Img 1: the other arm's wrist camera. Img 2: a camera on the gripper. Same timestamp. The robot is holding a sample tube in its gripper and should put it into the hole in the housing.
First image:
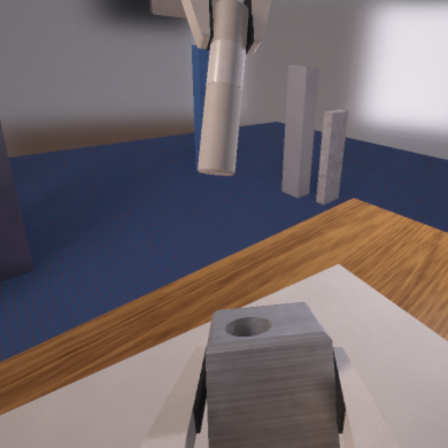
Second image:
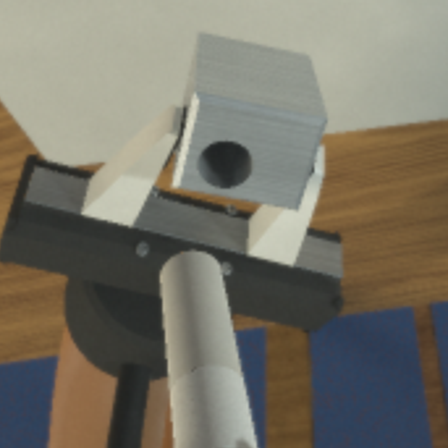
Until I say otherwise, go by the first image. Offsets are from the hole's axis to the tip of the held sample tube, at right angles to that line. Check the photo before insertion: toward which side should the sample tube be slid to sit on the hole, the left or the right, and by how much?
The right, 9.8 mm
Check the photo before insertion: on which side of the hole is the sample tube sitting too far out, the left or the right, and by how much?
The left, 9.8 mm
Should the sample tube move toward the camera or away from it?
toward
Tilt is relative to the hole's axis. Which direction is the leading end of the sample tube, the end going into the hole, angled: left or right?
left
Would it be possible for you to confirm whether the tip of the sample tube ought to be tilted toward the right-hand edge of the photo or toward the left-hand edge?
It ought to be tilted toward the right-hand edge.
